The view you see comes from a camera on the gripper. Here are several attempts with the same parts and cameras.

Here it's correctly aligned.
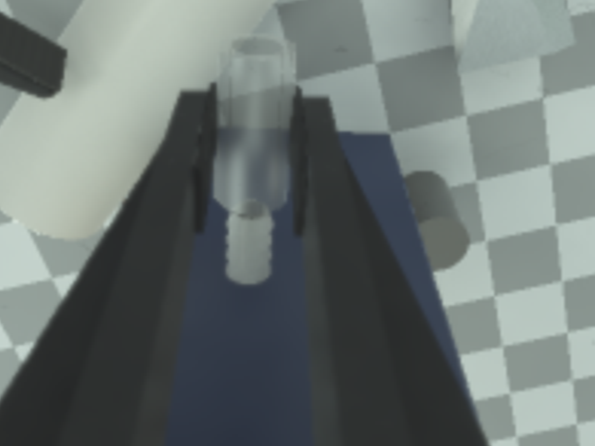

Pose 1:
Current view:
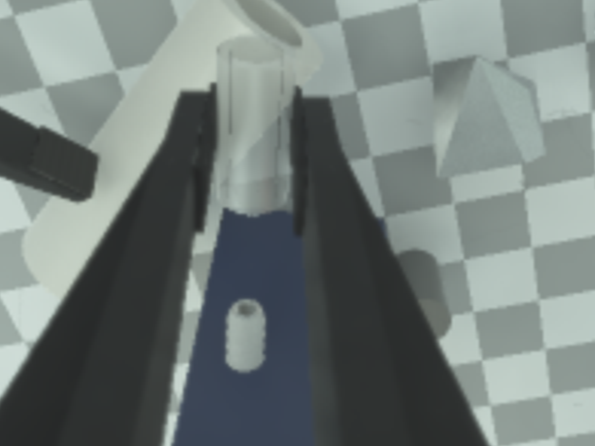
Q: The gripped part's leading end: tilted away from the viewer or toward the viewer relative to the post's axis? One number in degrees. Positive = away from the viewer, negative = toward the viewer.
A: +5
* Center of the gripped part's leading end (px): (251, 194)
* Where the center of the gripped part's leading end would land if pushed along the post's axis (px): (245, 341)

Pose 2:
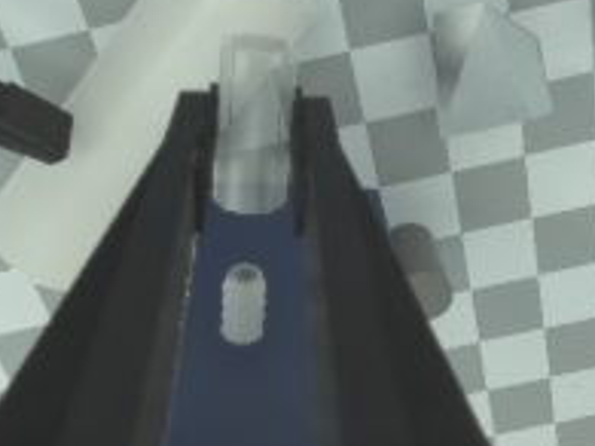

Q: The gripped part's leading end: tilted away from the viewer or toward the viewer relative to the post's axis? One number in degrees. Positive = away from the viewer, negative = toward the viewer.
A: -2
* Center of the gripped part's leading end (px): (248, 197)
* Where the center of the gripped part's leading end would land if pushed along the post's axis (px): (244, 284)

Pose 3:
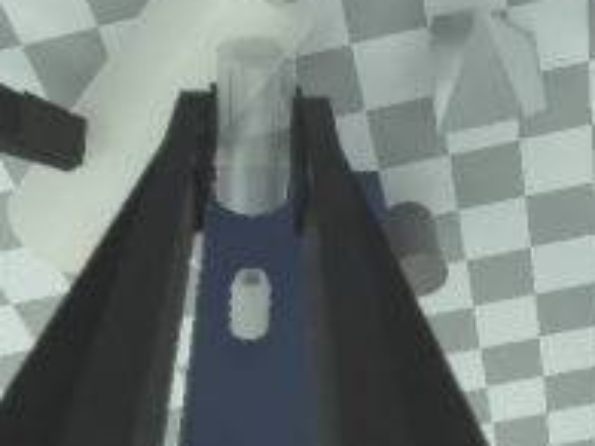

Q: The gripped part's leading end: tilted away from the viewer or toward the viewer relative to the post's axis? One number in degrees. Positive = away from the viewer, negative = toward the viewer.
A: 0
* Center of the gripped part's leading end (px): (251, 194)
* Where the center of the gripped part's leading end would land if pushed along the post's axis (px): (247, 304)

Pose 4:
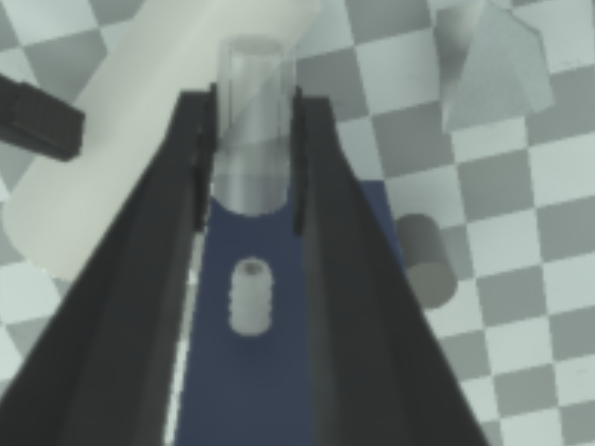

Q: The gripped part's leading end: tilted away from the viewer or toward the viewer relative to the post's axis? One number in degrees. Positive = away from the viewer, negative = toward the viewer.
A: 0
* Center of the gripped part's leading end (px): (251, 196)
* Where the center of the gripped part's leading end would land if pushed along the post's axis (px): (247, 288)
